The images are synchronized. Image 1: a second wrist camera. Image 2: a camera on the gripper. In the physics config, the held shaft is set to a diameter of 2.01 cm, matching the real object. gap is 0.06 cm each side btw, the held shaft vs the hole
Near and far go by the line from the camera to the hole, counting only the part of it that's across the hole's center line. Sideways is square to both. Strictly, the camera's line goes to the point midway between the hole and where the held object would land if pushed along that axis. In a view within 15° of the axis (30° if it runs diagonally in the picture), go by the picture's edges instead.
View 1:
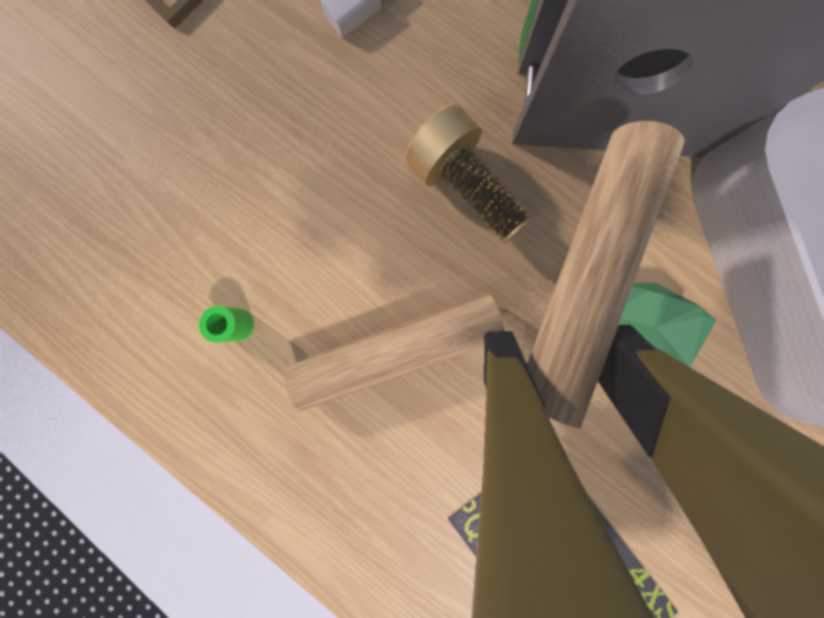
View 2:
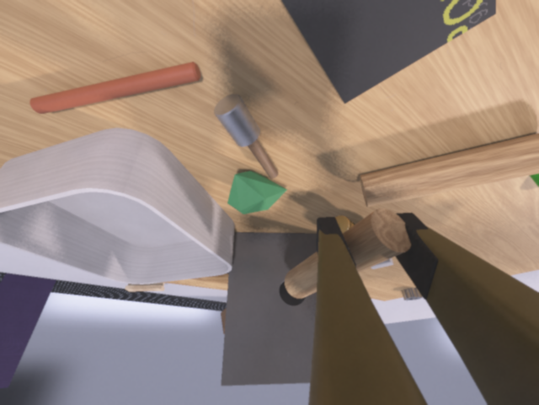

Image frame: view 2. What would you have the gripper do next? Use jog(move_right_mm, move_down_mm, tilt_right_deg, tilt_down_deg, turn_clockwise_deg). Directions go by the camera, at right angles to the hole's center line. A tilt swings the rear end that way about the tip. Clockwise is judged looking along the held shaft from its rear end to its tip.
jog(0.0, 0.1, -16, 0, 0)
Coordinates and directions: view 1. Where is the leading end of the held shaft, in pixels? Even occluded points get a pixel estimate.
(645, 142)
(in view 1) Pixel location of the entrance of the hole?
(650, 73)
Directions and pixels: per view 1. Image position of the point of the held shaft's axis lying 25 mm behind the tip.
(618, 216)
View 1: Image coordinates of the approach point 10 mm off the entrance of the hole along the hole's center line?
(648, 105)
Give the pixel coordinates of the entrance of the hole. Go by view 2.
(292, 291)
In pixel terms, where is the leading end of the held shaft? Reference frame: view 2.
(297, 283)
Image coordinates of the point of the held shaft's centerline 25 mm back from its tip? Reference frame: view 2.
(315, 273)
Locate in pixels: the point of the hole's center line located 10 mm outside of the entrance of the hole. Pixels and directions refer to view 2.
(294, 287)
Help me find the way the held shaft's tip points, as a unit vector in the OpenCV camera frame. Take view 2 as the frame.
[-0.35, 0.51, 0.79]
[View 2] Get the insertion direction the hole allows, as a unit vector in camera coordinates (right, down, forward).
[-0.08, 0.55, 0.83]
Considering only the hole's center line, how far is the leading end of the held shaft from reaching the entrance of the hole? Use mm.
22 mm
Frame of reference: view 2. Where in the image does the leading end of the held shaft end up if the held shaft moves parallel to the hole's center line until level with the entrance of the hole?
(292, 291)
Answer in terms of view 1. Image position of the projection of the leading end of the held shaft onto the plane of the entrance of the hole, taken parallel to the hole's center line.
(650, 74)
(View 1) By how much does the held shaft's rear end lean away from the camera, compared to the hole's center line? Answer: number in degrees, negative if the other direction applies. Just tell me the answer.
-8.1
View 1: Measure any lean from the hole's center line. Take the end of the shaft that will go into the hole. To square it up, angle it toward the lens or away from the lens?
Toward the lens
